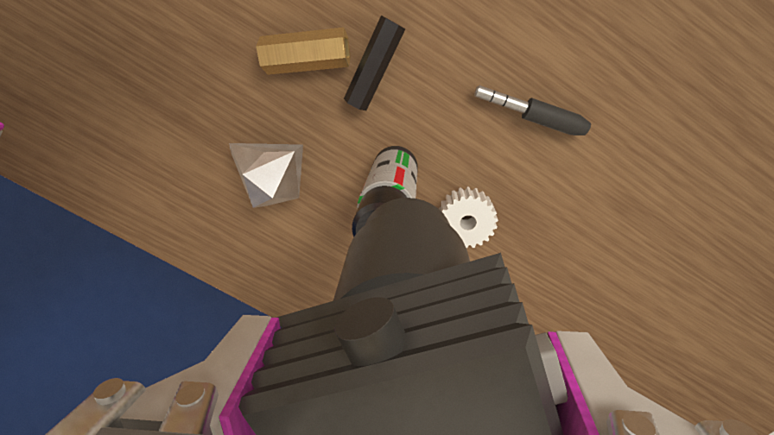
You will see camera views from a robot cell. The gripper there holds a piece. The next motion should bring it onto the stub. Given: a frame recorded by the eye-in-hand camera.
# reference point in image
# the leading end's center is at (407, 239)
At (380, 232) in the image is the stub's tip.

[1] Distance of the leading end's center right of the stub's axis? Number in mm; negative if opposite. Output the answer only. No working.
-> +10.8

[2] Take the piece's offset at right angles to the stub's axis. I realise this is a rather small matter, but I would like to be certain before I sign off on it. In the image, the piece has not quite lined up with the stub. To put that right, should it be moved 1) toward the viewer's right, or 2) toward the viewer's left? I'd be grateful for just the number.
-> 2

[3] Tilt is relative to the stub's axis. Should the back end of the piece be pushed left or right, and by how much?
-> Left, 2°

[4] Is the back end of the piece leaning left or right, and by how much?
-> Right, 2°

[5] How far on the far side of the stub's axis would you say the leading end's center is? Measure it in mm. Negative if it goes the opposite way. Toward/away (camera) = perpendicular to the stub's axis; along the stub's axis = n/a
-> -4.9

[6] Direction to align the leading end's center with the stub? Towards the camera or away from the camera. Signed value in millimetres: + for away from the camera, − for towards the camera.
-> +4.9

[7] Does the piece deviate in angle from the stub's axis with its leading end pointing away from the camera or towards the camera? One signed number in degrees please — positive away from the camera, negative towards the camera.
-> 0

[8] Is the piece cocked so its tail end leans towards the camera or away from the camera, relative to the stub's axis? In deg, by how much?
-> 0°
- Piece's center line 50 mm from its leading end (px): (406, 327)
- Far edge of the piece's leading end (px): (400, 277)
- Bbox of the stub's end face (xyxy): [355, 209, 405, 253]
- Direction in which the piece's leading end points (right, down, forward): [0.05, -0.40, 0.91]
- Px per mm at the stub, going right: 2.5
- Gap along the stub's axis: 12.2 mm
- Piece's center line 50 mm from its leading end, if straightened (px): (399, 327)
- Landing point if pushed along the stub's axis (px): (408, 225)
